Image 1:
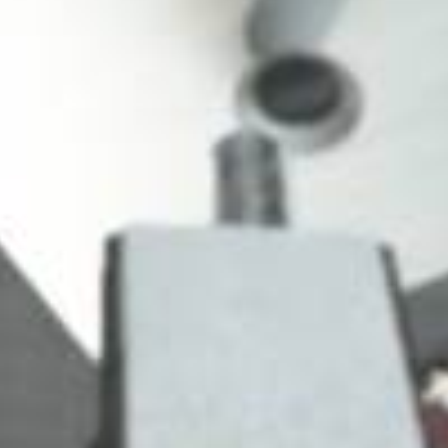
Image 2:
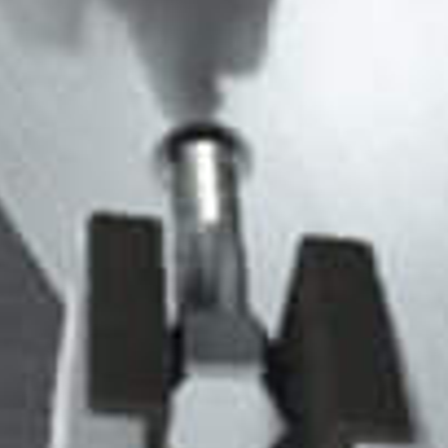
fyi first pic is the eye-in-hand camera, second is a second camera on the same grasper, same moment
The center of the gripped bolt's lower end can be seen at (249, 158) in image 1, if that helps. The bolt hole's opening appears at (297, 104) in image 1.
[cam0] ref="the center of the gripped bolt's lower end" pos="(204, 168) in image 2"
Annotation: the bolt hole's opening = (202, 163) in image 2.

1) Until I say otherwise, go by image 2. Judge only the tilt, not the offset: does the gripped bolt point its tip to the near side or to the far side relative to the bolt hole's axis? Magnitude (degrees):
0.0 deg
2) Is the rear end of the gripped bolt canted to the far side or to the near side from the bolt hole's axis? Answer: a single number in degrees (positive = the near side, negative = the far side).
0.0
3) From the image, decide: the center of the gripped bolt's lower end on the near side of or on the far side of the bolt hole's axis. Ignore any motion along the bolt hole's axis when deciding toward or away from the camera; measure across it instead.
Near side
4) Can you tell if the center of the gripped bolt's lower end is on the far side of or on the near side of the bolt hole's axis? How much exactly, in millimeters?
Near side, 4.7 mm
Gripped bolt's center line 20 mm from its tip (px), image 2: (211, 283)
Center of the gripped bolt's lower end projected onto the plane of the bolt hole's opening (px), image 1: (248, 106)
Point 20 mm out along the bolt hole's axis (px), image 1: (307, 251)
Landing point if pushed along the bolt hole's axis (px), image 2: (202, 131)
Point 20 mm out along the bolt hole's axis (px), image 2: (208, 272)
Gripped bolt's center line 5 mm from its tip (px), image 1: (250, 195)
